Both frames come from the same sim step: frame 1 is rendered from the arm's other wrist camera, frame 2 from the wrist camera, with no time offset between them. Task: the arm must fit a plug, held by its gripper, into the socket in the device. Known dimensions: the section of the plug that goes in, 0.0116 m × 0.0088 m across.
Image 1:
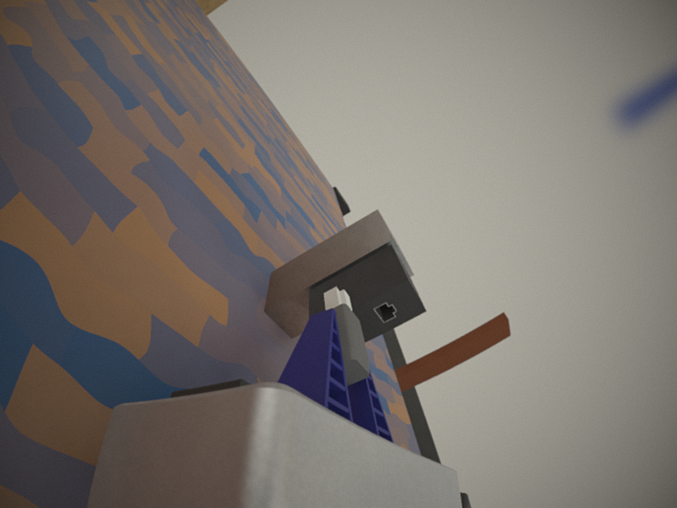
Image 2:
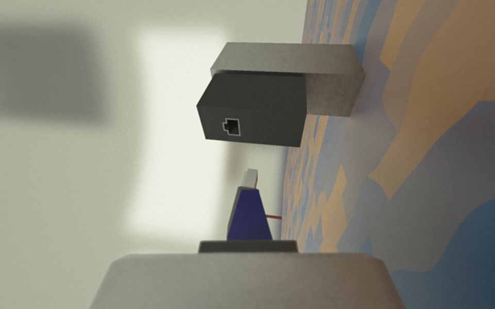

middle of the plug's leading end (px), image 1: (336, 298)
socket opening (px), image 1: (384, 312)
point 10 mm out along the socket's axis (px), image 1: (388, 325)
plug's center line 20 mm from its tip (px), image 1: (340, 326)
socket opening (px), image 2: (233, 127)
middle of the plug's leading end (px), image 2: (253, 174)
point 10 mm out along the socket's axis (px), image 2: (229, 138)
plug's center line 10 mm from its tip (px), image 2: (250, 186)
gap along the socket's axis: 10.1 mm
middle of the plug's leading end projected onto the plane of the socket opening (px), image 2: (255, 162)
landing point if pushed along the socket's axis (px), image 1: (334, 285)
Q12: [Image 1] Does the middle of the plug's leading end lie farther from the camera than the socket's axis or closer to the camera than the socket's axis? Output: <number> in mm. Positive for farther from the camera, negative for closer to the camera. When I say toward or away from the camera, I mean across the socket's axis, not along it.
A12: -25.5
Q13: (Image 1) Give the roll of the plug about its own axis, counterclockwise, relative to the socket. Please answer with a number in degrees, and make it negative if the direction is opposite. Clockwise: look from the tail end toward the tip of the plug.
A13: -1
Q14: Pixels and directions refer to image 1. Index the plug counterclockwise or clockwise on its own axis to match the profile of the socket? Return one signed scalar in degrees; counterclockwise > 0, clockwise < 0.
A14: +1
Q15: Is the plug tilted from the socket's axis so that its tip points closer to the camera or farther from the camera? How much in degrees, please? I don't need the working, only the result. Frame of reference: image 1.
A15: 0 degrees
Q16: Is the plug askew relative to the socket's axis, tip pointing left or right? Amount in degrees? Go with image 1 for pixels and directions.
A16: 1 degree left
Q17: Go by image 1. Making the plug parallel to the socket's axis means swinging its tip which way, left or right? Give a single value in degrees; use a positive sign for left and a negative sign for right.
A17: -1
